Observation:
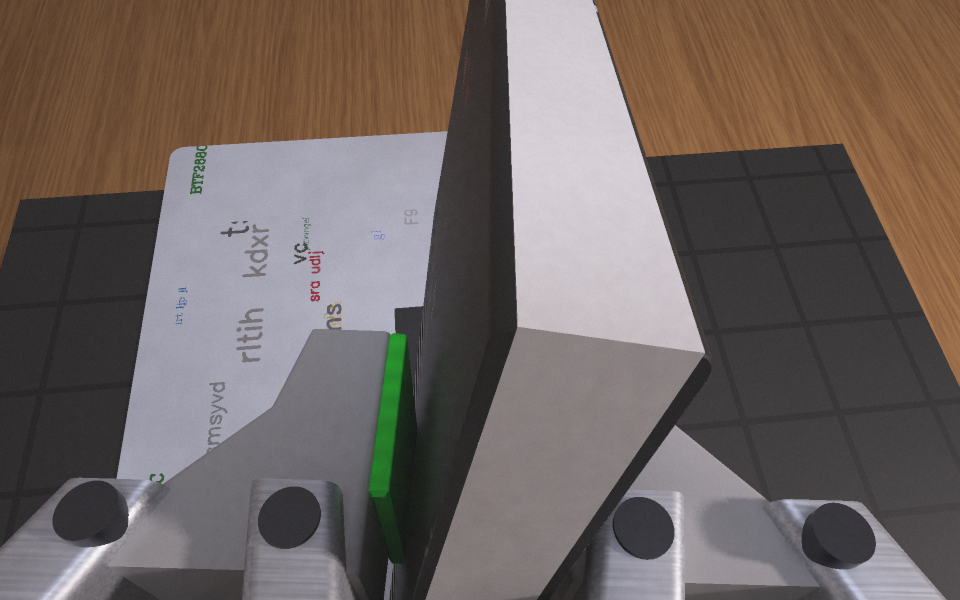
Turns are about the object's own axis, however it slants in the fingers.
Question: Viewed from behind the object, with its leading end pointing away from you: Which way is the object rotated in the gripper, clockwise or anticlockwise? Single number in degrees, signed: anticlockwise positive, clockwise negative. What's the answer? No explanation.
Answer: -9

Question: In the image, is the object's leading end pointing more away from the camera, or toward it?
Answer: Away

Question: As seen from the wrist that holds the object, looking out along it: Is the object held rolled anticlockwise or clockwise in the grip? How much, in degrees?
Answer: 9° clockwise

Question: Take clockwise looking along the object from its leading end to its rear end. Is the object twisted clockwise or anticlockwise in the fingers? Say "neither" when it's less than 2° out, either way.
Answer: Anticlockwise

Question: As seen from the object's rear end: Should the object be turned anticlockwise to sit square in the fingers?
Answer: Yes
